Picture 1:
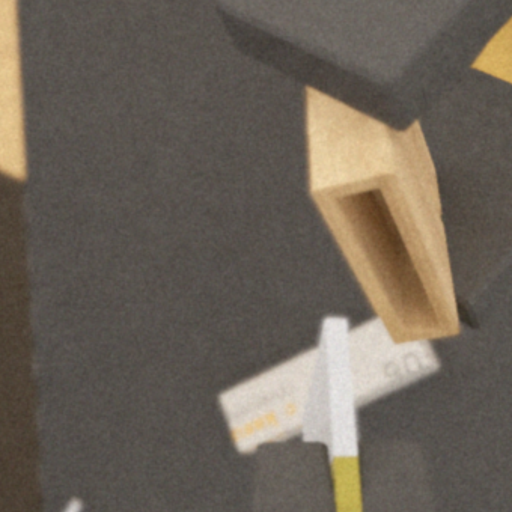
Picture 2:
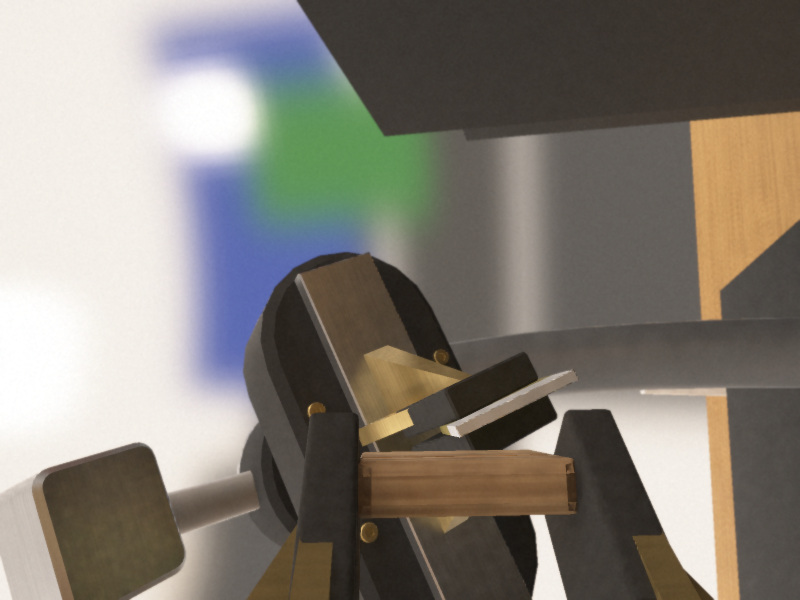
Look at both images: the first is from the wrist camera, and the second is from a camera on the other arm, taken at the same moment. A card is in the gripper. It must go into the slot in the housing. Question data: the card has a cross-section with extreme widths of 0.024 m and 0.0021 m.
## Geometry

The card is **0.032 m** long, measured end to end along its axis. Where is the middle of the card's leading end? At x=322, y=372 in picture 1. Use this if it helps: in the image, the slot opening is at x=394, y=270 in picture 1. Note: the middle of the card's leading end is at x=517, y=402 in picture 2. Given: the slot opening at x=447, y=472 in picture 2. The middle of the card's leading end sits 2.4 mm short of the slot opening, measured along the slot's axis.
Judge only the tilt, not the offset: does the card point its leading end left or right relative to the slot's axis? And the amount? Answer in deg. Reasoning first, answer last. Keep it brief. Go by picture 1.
Leading end at x=322, y=372
10 mm back along its center line: x=327, y=459
If it were straight, that would be at x=326, y=459
The difference has a component of 0.7 px right
At about 9.72 px/mm, that's 0.7 / 9.72 = 0.1 mm
Its tail end leans asin(0.1 / 10) = 1° that way, so its leading end points left
Answer: Left, 1 degree

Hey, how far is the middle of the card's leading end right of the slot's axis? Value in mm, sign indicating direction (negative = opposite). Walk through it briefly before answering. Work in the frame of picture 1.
Leading end at x=322, y=372, slot at x=394, y=270
Gap along the axis ≈ 2.4 mm
Pushed straight in, it lands at x=321, y=352
Its miss has a component of 78.9 px left
Scale that way ≈ 9.75 px/mm
Offset = 78.9 / 9.75 = 8.1 mm
Answer: -8.1

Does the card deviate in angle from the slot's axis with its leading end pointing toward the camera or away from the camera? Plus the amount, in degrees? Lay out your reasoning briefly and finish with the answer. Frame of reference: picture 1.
If it were straight, the card would be seen about 63° from end-on
It's seen about 64° from end-on
Its tail end leans 64 - 63 = 1° away from the camera, so its leading end points toward the camera
Answer: Toward, 1 degree

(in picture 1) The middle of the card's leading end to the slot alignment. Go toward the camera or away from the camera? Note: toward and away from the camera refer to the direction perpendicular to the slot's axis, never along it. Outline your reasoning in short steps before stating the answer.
Leading end at x=322, y=372, slot at x=394, y=270
Gap along the axis ≈ 2.4 mm
Pushed straight in, it lands at x=321, y=352
Its miss has a component of 75.9 px away from the camera
Scale that way ≈ 4.89 px/mm
Offset = 75.9 / 4.89 = 15.5 mm
Answer: Toward

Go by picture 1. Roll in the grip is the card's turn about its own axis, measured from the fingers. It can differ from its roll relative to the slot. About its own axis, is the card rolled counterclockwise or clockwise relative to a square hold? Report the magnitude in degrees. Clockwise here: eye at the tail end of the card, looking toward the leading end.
0 degrees

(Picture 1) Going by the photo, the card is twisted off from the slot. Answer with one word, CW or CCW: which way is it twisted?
CW

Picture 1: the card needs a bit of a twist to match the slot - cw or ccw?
ccw
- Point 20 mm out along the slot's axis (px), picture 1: x=416, y=472
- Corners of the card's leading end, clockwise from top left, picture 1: x=325, y=317, x=346, y=317, x=319, y=416, x=302, y=416
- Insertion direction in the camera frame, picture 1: [0.00, -0.83, 0.56]
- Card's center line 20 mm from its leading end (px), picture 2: x=496, y=405
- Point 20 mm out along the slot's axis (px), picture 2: x=436, y=463
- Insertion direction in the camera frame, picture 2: [0.04, -0.20, -0.98]
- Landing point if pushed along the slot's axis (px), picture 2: x=521, y=402

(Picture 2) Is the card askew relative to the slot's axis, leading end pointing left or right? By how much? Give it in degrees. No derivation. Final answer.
Left, 1 degree
